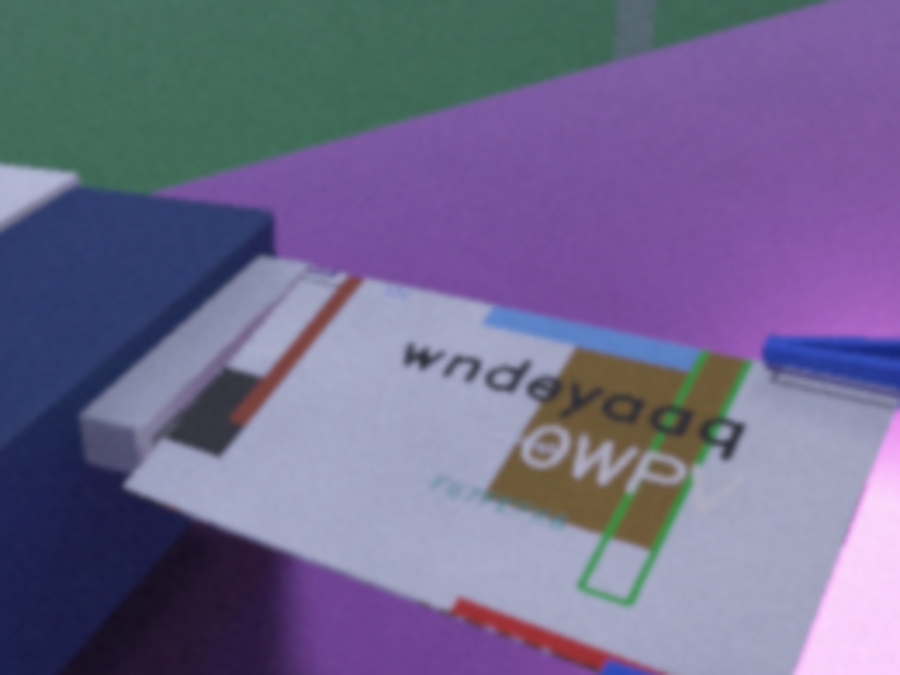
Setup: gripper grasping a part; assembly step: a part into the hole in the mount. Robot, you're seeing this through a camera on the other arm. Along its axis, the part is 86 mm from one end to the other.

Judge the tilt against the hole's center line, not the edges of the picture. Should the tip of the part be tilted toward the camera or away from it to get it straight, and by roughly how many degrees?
Toward the camera, 6.9°
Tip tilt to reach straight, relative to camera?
6.9° toward the camera.
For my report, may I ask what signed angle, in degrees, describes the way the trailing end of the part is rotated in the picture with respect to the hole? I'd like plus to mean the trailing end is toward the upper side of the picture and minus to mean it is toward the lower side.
-3.7°
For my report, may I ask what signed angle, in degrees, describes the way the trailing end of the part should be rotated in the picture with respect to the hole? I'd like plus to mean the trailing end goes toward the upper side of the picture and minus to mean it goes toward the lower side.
+3.7°
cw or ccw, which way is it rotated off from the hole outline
ccw
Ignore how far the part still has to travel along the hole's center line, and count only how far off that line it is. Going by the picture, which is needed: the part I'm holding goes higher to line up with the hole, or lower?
higher
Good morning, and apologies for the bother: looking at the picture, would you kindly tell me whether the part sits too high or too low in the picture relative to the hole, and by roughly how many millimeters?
Too low, by 2.1 mm
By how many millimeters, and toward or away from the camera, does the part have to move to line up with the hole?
11.3 mm away from the camera.
